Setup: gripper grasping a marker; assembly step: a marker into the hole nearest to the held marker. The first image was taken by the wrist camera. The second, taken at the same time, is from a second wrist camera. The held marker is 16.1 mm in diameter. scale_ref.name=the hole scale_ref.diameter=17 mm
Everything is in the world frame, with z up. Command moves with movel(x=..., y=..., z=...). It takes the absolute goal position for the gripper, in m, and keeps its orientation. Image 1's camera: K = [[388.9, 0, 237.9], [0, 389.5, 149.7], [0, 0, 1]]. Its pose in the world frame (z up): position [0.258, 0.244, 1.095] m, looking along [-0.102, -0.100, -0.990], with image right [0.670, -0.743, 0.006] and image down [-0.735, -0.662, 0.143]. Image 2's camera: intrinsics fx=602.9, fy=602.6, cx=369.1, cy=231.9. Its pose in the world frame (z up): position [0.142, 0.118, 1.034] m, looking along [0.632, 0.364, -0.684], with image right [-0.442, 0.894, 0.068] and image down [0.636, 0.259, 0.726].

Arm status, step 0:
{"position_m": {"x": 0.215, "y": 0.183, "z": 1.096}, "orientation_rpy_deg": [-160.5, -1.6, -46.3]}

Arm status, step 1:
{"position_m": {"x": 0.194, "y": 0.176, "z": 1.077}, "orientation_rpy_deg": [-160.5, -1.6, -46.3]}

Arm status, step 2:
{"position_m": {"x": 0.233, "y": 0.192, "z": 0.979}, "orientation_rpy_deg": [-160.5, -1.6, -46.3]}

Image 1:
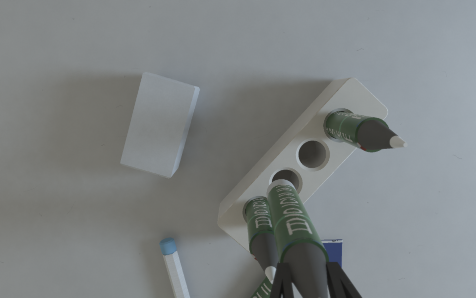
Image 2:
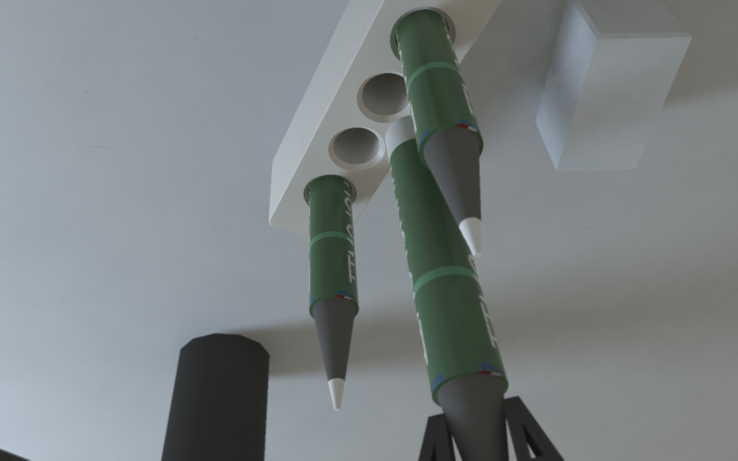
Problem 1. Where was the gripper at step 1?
{"x": 0.194, "y": 0.176, "z": 1.077}

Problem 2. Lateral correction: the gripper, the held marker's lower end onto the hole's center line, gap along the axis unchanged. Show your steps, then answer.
Now at {"x": 0.233, "y": 0.192, "z": 0.979}
Move by {"x": 0.004, "y": -0.004, "z": 0.000}
x: 0.233 + 0.004 = 0.237
y: 0.192 - 0.004 = 0.188
z: 0.979 + 0.000 = 0.979
So: movel(x=0.237, y=0.188, z=0.979)
